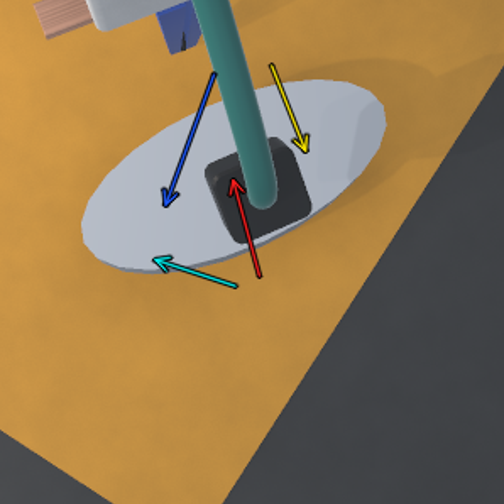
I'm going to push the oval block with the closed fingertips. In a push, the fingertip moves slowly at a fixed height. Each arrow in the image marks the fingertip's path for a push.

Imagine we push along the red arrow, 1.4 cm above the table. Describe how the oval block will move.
It slides along with almost no turn.
